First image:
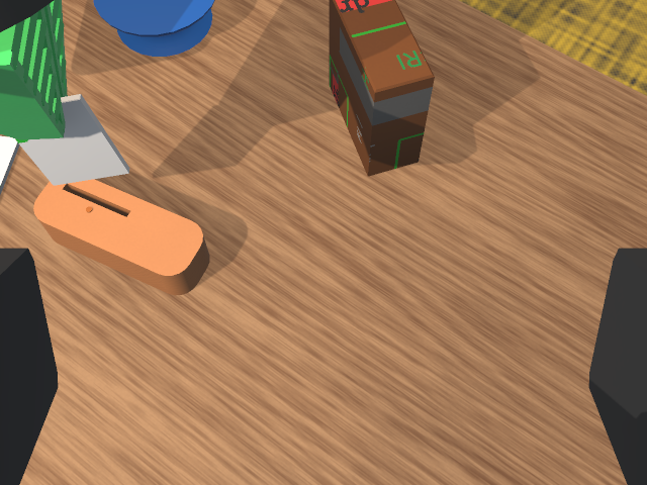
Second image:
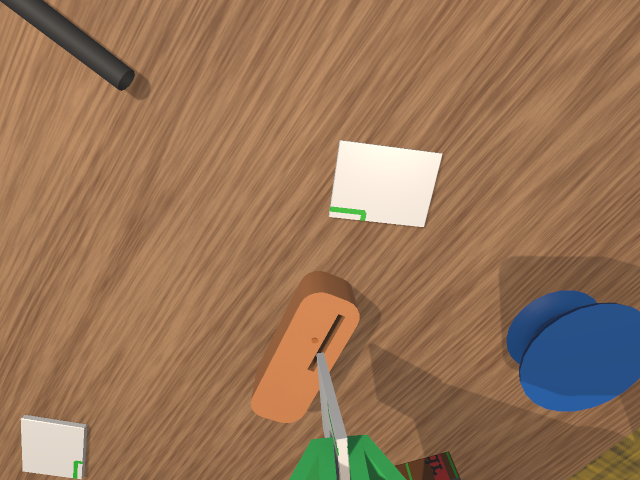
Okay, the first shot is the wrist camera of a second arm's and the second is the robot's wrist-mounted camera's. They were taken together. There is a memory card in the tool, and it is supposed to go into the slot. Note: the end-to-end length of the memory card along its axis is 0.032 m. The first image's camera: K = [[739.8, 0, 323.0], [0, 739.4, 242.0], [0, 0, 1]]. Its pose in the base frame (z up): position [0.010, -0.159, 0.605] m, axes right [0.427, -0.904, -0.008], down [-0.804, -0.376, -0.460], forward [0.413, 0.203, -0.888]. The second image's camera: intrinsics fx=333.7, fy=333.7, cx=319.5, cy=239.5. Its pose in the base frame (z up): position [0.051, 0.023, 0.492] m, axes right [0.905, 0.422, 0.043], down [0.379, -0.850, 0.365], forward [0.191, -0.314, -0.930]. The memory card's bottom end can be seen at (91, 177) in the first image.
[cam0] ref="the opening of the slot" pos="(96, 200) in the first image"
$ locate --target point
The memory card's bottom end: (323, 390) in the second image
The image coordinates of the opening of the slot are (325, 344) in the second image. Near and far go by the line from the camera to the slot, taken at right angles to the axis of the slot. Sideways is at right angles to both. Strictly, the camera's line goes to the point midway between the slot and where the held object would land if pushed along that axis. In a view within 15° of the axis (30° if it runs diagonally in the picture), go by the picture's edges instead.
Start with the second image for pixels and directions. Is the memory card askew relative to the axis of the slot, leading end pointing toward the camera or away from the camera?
Away
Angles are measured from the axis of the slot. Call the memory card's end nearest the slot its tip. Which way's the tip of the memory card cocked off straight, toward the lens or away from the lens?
Away
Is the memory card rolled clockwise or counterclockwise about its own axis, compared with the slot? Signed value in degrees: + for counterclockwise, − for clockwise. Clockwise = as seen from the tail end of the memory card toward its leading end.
29
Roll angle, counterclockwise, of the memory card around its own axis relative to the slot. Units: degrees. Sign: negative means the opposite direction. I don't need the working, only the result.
29
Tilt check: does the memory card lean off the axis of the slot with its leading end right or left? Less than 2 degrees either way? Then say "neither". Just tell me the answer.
Left
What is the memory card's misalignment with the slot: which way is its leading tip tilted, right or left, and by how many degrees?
Left, 6 degrees
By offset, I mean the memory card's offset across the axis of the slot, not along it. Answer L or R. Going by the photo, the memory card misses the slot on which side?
L
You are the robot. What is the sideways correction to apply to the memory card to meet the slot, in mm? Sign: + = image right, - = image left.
+1.9 mm
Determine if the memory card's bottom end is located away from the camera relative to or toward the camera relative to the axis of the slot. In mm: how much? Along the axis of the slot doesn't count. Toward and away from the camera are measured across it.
Away, 3.3 mm
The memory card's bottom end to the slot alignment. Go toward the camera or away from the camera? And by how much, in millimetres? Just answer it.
Toward, 3.3 mm
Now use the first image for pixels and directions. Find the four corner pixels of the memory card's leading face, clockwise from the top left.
(54, 180), (130, 168), (129, 173), (53, 186)
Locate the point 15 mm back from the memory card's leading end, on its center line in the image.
(67, 145)
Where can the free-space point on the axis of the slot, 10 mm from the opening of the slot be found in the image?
(87, 183)
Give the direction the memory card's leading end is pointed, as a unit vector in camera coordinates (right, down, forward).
[0.19, 0.53, 0.83]
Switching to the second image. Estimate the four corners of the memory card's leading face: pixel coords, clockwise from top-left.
(316, 353), (323, 352), (329, 425), (322, 426)
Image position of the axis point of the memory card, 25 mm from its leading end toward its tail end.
(339, 462)
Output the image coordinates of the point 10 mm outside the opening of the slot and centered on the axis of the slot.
(327, 365)
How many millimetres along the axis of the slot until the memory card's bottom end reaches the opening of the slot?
16.1 mm
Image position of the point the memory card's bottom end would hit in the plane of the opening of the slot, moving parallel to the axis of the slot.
(320, 352)
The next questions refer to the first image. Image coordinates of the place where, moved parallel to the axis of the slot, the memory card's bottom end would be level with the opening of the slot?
(106, 204)
